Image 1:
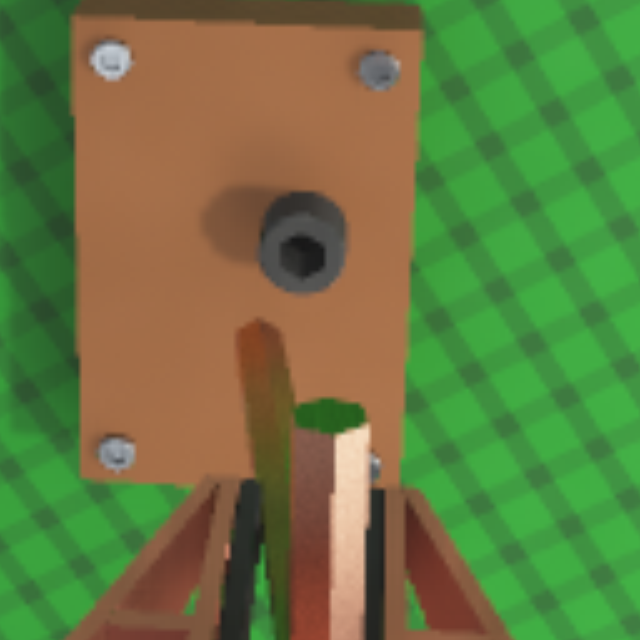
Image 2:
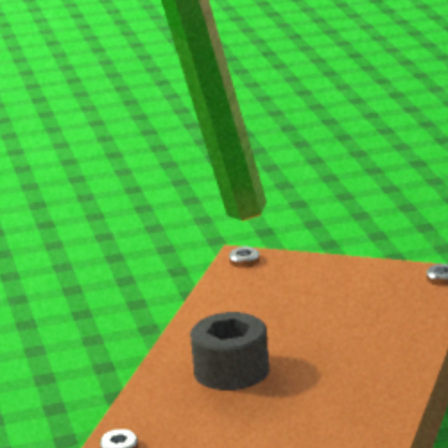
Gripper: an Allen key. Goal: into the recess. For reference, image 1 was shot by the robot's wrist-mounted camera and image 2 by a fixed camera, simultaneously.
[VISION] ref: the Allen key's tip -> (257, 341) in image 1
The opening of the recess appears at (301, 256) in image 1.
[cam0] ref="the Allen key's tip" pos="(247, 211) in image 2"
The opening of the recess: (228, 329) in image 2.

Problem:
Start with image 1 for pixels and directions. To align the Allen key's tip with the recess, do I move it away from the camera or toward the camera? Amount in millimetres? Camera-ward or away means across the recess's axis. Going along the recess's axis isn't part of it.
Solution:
1 mm toward
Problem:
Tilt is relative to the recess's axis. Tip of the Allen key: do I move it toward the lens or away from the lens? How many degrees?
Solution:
Toward the lens, 9°
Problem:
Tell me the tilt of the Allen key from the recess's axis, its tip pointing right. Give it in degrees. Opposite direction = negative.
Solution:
-8
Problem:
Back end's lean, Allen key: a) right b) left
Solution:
a
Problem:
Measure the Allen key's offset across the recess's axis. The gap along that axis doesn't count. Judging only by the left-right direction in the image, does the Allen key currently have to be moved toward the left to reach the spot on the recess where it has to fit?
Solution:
No
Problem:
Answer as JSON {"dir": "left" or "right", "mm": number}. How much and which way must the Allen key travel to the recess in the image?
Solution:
{"dir": "right", "mm": 4}
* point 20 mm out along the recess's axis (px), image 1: (292, 337)
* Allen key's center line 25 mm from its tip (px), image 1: (275, 441)
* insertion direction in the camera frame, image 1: [0.07, -0.29, 0.96]
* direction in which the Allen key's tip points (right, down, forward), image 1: [-0.09, -0.15, 0.98]
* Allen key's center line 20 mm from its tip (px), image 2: (211, 88)
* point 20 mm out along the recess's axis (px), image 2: (218, 210)
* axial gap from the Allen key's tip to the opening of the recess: 20 mm
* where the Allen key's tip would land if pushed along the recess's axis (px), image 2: (256, 328)
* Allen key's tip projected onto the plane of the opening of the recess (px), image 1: (270, 261)
